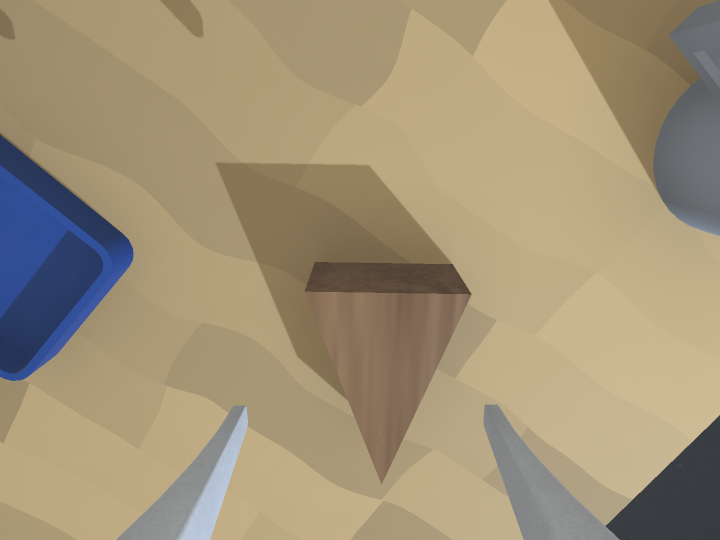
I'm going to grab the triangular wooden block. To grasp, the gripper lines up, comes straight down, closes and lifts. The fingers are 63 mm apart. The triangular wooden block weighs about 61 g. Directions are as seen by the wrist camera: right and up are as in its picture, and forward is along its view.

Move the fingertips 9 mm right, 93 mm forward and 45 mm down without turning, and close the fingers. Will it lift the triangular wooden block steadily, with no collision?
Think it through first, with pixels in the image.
Open fingertips: (313, 451) and (449, 451)
Their height above the table: 17 mm
Way in: clear.
The fingers overlap it by 22 mm from their tips.
Width at the pads: 2 mm
Once gripped, the pads press on it about 20° from head-on.
Weight: about 61 g
Center of mass: (383, 340), 55 mm horizontally from the middle of where it's gripped
The pads can hold that.
Answer: Yes.
